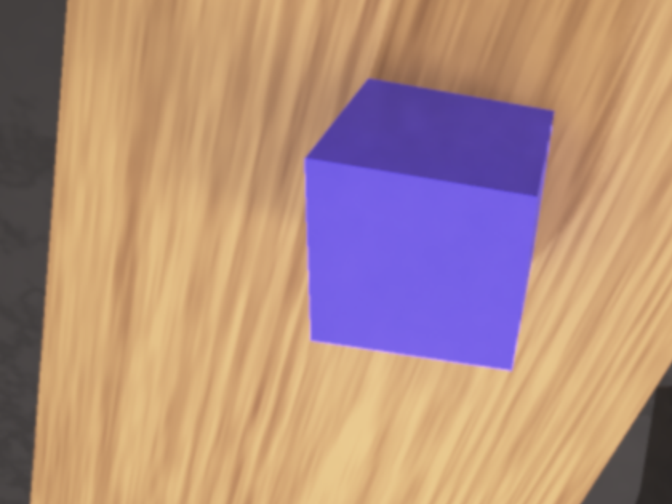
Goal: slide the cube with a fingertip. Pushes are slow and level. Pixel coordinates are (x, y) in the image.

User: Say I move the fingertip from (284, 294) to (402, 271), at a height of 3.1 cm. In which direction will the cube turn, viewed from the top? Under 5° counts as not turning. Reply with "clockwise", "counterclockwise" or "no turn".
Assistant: counterclockwise
